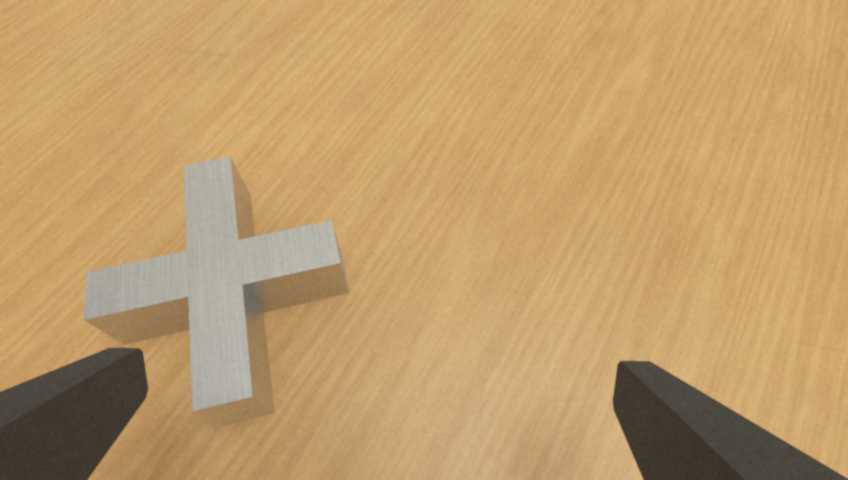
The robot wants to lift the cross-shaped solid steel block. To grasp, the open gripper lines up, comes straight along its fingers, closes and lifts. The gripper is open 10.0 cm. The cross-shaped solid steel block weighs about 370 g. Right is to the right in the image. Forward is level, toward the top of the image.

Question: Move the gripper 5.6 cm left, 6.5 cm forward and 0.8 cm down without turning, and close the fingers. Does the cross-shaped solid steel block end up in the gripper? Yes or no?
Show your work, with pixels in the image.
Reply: Open fingertips: (23, 151) and (369, 158)
Their height above the table: 4.2 cm
Way in: clear.
Between the pads: nothing. They close 2.1 cm to the side of it.
Answer: No

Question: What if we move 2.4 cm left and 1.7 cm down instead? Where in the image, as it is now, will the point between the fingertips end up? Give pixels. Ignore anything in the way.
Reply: (284, 393)

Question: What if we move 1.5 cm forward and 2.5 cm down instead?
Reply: (388, 345)
